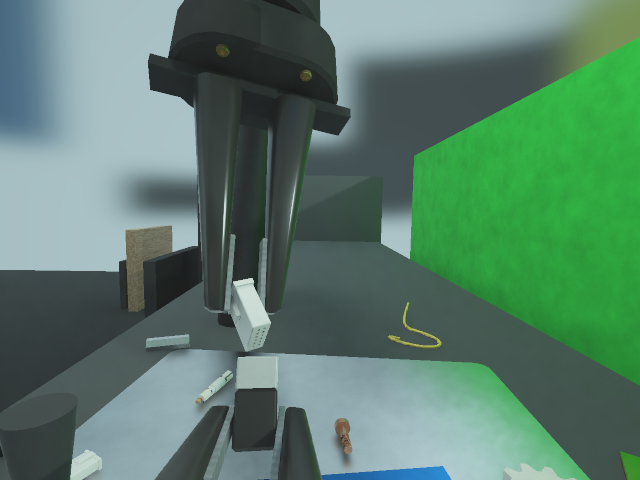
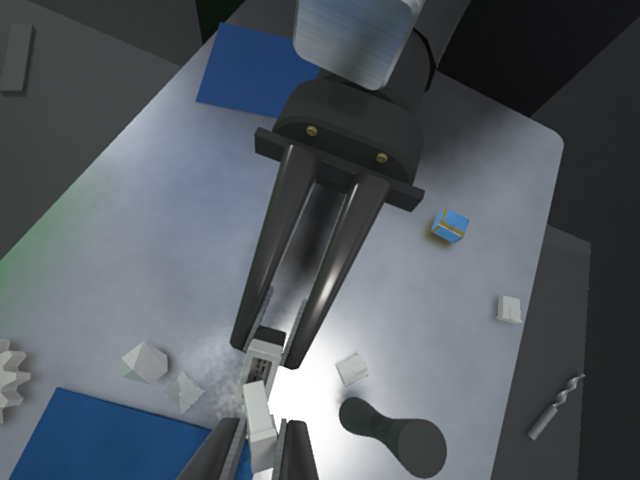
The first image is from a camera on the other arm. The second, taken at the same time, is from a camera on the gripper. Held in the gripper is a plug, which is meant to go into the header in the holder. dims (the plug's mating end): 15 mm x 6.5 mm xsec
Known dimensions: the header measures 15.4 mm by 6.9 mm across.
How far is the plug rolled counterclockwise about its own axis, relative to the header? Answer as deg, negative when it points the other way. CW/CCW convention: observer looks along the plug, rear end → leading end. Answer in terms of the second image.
16
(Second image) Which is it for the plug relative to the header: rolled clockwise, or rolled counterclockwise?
Counterclockwise
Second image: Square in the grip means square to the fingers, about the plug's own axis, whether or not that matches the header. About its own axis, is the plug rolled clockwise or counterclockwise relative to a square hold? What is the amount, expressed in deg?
Clockwise, 2°
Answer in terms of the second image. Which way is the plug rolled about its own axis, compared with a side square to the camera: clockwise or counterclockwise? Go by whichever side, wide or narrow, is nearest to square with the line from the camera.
Clockwise
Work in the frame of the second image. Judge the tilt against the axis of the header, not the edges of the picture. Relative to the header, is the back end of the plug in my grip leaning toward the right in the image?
Yes
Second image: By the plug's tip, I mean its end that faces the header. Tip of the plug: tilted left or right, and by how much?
Left by 25°
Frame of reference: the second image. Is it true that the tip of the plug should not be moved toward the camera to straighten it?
Yes
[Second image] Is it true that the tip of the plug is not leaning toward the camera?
No
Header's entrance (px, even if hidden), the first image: (258, 358)
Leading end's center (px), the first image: (258, 337)
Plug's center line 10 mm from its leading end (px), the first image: (247, 313)
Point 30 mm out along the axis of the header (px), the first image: (262, 267)
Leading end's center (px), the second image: (253, 396)
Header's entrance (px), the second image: (257, 380)
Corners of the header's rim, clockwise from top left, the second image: (253, 356), (272, 361), (260, 403), (241, 398)
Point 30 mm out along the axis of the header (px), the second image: (237, 439)
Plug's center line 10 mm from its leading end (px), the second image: (258, 426)
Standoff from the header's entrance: 6.4 mm
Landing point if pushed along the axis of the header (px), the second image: (256, 386)
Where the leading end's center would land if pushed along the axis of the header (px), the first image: (257, 358)
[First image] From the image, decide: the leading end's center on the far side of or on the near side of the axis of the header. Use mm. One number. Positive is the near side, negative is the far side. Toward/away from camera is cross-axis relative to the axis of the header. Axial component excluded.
-2.2
